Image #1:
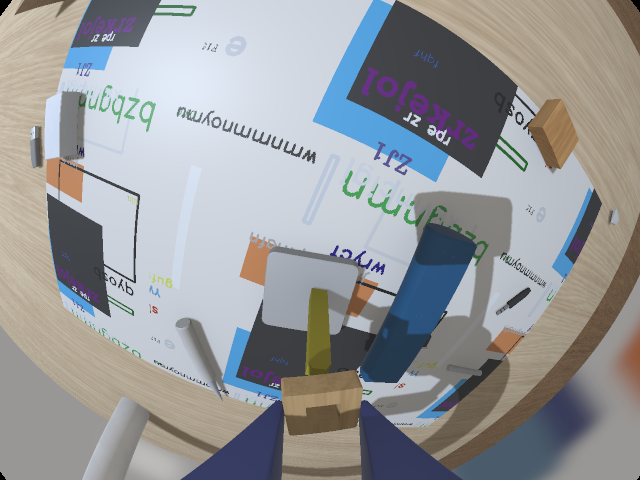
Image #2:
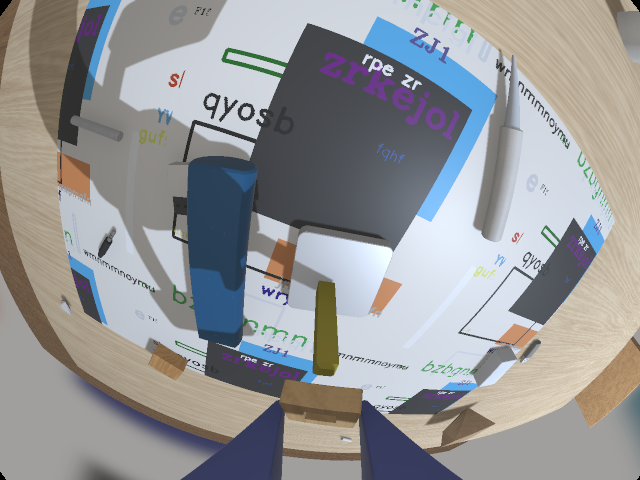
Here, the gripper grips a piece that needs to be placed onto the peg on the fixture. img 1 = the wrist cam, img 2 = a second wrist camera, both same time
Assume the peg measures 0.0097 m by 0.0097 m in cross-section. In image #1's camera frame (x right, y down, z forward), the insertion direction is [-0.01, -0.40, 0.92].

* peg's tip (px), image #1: x=317, y=372
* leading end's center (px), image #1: x=319, y=396
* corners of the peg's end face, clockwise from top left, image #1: x=312, y=367, x=326, y=369, x=323, y=377, x=309, y=375
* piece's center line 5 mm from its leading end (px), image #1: x=321, y=406
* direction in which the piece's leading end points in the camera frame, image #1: [-0.15, -0.27, 0.95]
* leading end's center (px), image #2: x=323, y=396
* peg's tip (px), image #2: x=325, y=372
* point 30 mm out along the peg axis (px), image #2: x=325, y=438
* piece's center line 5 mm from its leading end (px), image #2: x=321, y=407
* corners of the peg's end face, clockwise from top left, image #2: x=319, y=368, x=333, y=369, x=330, y=376, x=317, y=375
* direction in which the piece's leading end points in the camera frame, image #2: [0.15, -0.59, 0.80]
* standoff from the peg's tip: 12 mm
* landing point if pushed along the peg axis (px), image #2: x=323, y=371
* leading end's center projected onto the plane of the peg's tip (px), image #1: x=319, y=373
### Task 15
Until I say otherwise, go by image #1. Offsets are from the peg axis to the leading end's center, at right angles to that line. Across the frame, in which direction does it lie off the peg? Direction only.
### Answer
right
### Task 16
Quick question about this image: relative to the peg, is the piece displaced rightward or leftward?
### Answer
It's displaced rightward.
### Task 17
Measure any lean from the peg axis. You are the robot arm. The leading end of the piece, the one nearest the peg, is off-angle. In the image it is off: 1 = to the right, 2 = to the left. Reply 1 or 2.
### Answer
2
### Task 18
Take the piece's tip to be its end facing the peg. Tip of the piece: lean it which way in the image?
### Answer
Right
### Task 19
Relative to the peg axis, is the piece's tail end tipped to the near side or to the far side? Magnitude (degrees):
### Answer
near side, 7°
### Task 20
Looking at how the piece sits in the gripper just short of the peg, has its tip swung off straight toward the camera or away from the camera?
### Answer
Its tip has swung 7° away from the camera.
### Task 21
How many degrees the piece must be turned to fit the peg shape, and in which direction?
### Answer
11° clockwise
